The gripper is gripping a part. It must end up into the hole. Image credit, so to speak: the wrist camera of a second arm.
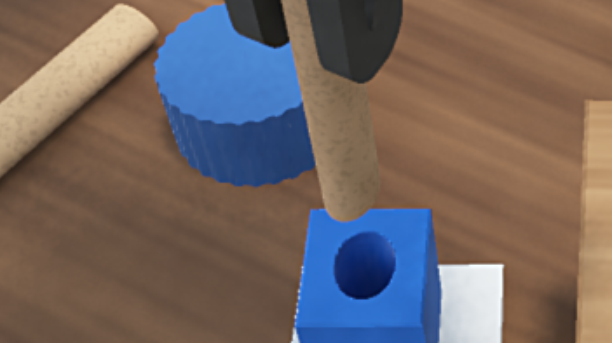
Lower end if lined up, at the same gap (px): (351, 199)
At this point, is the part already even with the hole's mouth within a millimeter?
No
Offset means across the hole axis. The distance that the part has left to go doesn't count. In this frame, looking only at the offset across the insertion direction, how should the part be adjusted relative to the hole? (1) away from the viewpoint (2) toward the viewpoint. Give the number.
2
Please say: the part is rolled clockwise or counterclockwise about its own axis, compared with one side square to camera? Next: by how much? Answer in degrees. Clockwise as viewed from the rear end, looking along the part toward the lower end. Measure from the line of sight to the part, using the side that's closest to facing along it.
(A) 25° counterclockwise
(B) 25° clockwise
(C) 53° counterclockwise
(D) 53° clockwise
B
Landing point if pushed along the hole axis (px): (365, 255)
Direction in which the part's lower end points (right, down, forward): [-0.03, 0.53, 0.85]
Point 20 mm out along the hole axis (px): (346, 174)
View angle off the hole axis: 38°
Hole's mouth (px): (364, 264)
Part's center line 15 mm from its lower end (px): (339, 120)
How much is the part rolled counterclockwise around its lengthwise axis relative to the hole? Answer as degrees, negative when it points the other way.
-13
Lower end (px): (352, 190)
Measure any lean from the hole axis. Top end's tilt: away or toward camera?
toward
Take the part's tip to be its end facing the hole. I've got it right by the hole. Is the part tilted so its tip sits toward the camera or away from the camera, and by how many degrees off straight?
Tip away from the camera, 4°
